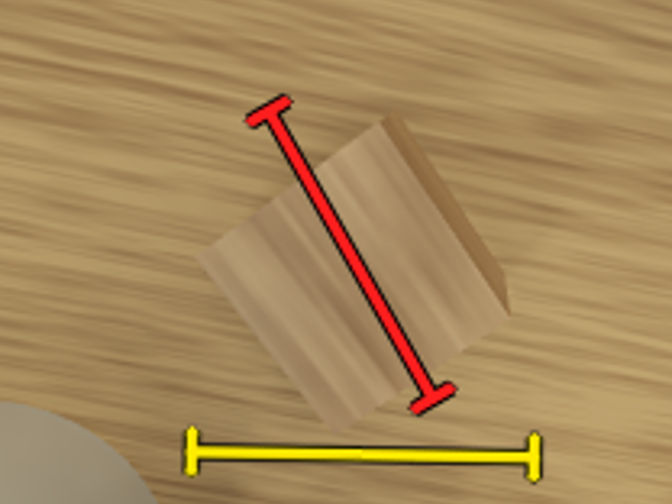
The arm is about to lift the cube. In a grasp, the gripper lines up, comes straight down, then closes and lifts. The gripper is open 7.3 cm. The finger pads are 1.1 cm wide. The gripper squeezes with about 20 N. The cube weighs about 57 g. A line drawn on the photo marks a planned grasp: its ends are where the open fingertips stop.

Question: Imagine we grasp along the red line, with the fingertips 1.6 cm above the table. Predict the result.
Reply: It's held firmly, and lifts cleanly.
